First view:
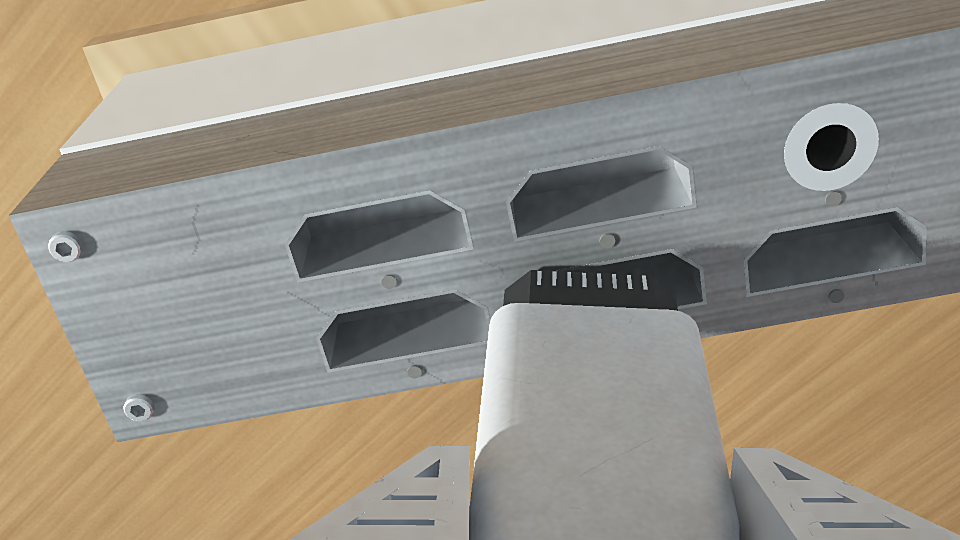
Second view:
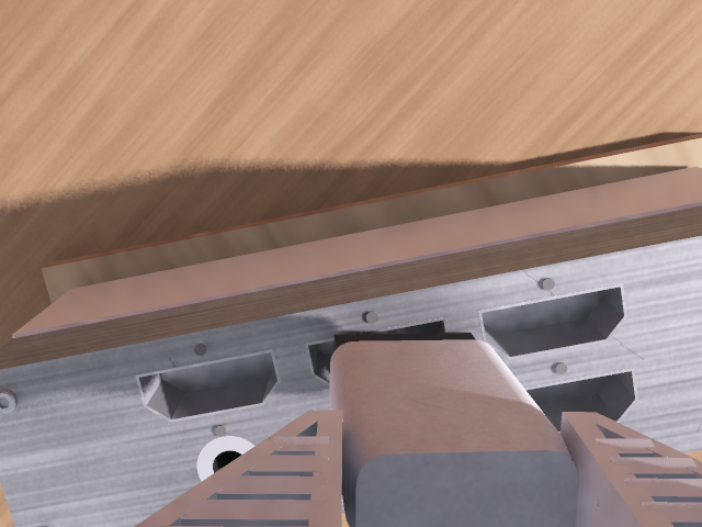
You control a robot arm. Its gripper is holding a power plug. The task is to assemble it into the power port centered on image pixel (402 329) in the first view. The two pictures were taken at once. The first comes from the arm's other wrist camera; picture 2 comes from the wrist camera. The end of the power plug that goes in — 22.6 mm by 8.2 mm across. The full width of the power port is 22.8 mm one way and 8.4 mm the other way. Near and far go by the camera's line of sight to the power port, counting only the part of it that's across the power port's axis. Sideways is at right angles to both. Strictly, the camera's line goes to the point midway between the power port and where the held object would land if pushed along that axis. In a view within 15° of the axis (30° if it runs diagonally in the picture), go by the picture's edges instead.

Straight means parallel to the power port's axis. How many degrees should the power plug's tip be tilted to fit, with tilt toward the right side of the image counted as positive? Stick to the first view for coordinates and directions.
-5°
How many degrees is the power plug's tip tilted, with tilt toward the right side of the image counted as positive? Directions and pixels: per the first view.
5°
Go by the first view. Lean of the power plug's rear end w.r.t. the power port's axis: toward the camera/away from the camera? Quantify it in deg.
1 degree away
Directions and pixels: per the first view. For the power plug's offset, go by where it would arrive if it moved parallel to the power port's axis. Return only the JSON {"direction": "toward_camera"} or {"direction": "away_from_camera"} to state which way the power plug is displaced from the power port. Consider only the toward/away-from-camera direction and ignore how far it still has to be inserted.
{"direction": "toward_camera"}
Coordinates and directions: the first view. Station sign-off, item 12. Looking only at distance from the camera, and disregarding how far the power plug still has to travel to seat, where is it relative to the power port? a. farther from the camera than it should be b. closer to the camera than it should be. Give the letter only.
b
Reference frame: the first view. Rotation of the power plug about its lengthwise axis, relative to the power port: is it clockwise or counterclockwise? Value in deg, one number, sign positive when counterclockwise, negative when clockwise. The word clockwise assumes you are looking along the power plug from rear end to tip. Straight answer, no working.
-12
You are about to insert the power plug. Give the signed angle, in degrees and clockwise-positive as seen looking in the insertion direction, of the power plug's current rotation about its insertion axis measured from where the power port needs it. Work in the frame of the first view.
+12°
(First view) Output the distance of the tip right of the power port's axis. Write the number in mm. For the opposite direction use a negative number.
+25.3
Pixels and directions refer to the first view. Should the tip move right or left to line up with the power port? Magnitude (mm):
25.3 mm left
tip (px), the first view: (589, 297)
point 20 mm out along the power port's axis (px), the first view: (395, 420)
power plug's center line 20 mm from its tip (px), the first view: (593, 390)
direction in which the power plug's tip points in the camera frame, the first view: [0.07, -0.51, 0.86]
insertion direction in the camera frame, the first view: [-0.02, -0.49, 0.87]
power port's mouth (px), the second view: (554, 324)
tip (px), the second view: (402, 357)
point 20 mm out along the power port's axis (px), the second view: (585, 367)
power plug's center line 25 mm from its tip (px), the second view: (427, 415)
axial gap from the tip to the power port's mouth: 1.3 mm
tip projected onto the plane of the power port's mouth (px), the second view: (401, 354)
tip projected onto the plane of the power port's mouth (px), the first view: (588, 293)
